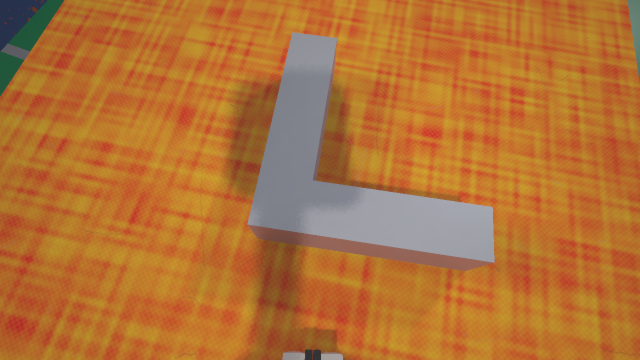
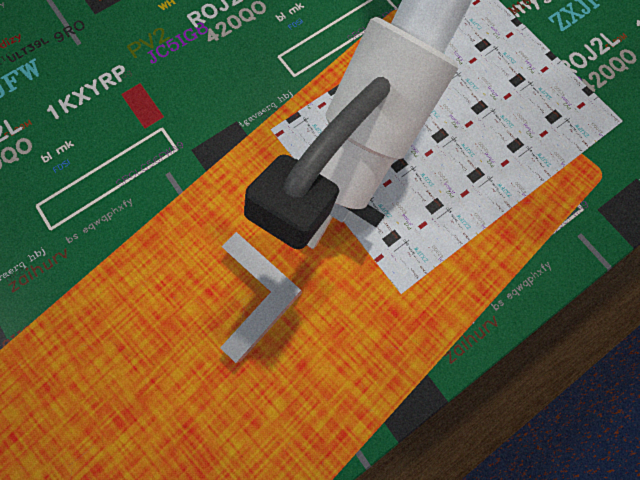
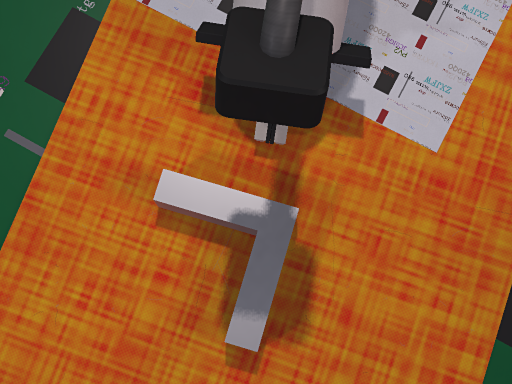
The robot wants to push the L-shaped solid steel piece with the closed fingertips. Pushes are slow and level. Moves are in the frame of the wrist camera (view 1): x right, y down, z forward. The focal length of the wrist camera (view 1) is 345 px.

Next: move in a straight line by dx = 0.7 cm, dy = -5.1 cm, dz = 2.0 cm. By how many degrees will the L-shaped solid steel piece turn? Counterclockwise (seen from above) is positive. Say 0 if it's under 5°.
0
